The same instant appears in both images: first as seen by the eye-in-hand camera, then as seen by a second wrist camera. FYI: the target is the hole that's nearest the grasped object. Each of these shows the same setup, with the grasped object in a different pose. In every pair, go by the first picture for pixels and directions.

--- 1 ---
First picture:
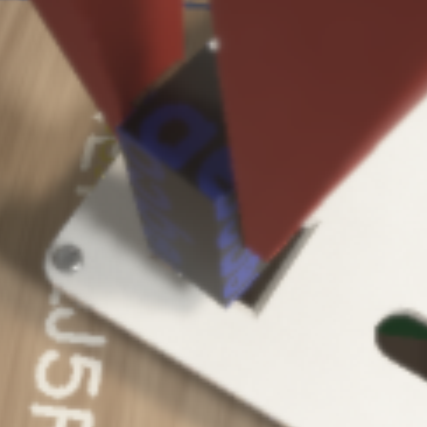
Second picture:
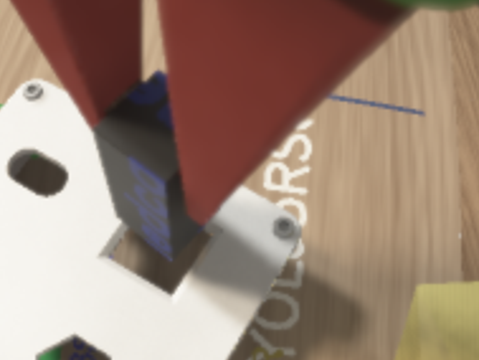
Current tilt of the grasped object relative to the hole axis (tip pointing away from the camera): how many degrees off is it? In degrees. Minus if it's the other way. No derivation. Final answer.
0

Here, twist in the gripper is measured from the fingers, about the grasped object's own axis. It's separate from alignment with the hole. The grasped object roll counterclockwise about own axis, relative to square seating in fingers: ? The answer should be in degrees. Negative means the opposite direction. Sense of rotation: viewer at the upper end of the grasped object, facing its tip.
0

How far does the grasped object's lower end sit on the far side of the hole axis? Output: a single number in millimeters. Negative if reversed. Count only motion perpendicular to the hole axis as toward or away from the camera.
-5

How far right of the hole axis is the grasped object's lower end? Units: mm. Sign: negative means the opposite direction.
-3

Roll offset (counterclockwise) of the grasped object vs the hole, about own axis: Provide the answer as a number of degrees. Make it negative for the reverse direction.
-8

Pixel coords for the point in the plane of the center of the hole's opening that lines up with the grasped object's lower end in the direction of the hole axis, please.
[222, 261]

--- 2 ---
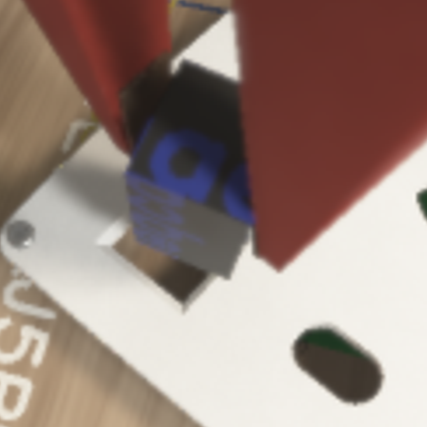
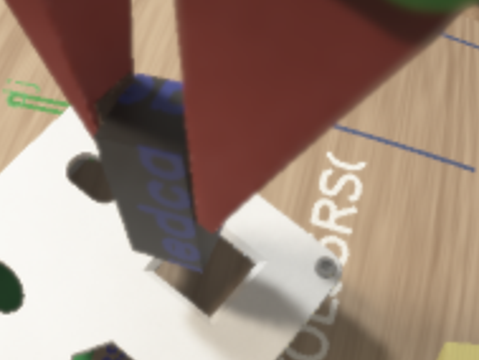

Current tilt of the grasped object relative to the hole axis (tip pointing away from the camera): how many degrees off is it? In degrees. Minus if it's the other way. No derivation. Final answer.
12

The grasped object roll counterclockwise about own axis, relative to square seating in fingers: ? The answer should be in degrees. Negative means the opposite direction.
18

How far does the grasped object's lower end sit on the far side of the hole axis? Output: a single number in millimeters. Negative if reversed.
-4

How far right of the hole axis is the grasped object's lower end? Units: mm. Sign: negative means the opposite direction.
6

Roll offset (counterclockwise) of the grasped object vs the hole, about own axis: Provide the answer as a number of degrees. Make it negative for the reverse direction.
18

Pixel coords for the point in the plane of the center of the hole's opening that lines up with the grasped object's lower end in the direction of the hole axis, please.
[207, 250]

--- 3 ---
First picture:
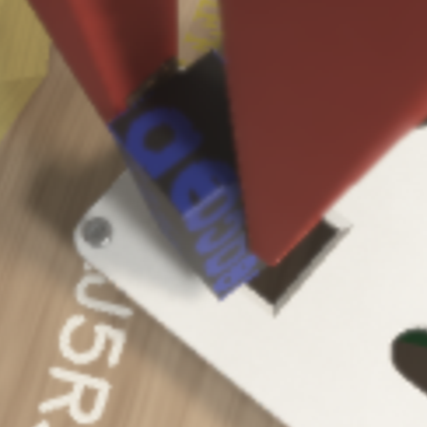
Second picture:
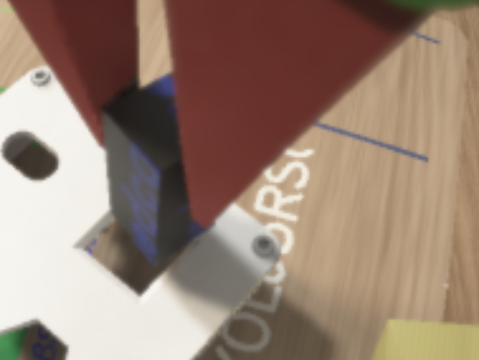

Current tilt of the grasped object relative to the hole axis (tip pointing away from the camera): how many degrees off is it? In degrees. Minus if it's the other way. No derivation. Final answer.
1

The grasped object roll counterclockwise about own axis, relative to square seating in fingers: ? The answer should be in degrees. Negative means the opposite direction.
-11

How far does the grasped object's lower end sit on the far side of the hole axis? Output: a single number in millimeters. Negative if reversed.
-2

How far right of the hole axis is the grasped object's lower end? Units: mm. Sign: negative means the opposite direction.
-7

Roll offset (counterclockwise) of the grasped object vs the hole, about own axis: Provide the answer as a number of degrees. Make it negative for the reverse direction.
-11

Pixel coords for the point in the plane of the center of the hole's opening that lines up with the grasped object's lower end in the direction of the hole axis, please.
[232, 248]

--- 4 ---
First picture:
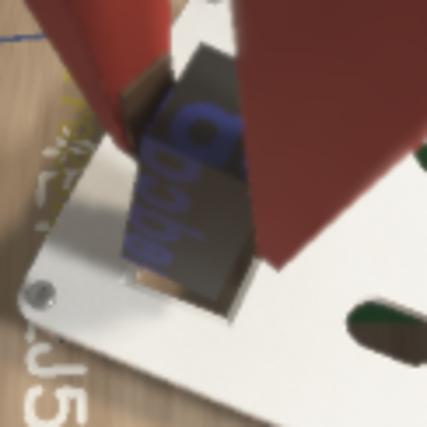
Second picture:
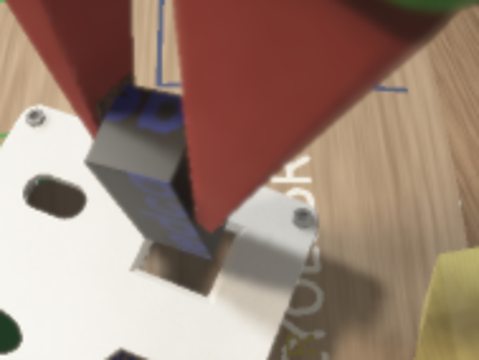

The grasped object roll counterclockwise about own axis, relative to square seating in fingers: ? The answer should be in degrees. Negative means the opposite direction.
19

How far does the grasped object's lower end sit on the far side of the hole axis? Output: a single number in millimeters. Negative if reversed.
-3

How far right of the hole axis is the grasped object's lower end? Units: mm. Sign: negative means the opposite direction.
-2

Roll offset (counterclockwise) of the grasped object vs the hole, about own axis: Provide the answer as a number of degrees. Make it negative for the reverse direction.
1

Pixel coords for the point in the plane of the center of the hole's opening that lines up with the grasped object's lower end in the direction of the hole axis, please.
[193, 268]

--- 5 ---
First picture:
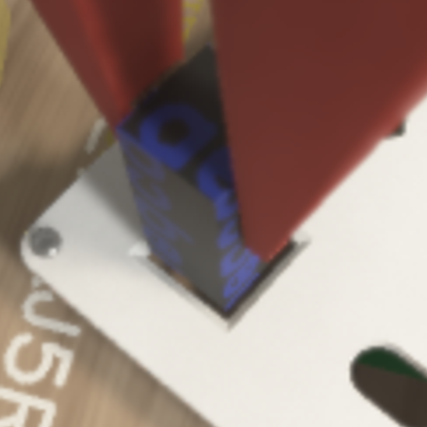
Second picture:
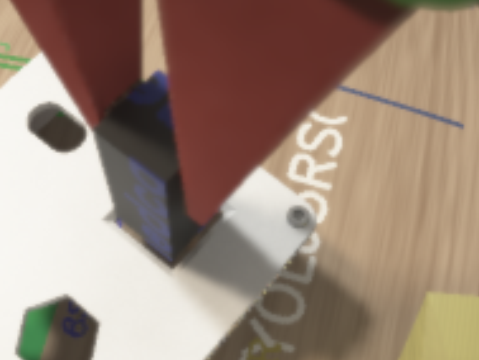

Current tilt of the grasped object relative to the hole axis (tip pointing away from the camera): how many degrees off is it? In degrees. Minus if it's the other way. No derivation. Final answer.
0

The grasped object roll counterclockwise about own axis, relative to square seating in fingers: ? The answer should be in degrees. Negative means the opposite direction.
0

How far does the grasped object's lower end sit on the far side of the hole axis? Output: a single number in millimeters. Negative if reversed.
0

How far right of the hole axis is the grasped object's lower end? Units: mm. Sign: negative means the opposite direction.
0

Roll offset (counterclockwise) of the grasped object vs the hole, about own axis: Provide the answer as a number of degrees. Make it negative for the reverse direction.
0

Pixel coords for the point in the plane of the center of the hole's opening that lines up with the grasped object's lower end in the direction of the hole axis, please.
[220, 245]
